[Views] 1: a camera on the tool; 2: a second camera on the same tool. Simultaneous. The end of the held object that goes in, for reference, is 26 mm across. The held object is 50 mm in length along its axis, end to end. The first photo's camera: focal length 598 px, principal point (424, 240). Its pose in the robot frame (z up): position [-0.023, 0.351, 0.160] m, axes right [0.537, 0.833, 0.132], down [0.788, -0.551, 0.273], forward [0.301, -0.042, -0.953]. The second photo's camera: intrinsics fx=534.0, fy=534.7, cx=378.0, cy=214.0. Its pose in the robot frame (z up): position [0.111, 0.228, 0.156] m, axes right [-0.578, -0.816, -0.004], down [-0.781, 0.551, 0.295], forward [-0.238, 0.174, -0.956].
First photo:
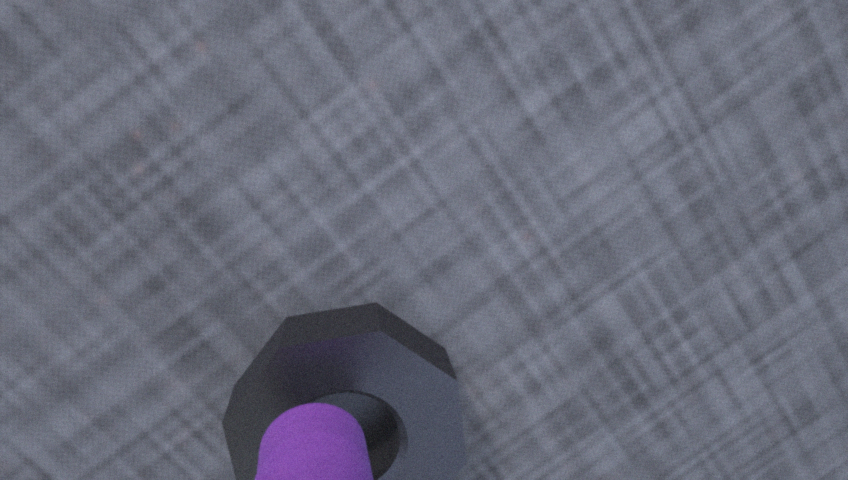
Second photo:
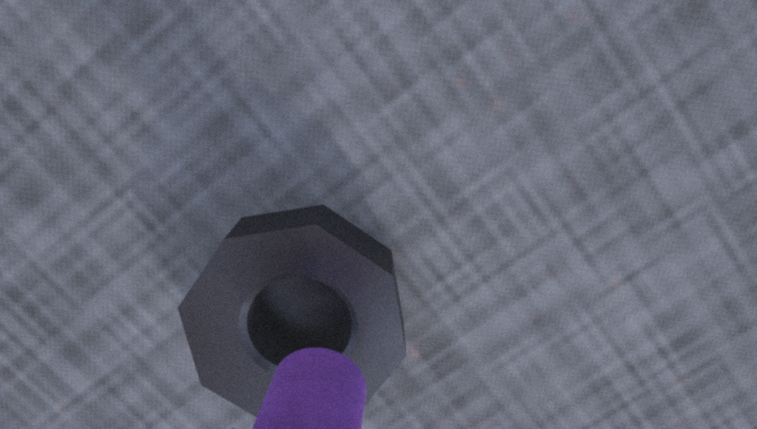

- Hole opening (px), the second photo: (298, 328)
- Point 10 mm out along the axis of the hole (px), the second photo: (293, 346)
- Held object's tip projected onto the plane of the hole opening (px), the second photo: (325, 357)
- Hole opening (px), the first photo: (344, 447)
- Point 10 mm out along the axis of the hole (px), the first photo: (344, 470)
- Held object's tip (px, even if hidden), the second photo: (320, 383)

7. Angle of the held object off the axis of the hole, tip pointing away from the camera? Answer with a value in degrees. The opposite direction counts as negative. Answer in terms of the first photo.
+4

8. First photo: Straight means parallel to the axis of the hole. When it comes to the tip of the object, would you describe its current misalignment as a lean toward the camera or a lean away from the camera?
Away

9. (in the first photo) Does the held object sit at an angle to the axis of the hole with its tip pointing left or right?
Left

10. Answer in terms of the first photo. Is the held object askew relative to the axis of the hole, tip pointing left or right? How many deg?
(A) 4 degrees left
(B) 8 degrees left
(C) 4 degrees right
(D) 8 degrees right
A
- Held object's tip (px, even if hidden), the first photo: (313, 448)
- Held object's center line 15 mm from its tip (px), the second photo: (310, 422)
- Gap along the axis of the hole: 14 mm
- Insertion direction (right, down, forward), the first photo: [-0.13, -0.27, 0.95]

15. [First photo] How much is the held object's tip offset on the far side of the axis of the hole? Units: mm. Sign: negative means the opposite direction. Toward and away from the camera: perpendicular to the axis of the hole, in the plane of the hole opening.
-9

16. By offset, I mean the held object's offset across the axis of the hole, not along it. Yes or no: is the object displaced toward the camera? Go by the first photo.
Yes
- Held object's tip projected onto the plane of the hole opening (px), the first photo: (315, 417)
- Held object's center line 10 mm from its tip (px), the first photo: (314, 471)
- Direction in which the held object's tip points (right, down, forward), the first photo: [-0.20, -0.21, 0.96]

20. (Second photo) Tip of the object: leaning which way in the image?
Right

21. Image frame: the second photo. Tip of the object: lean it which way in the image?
Left
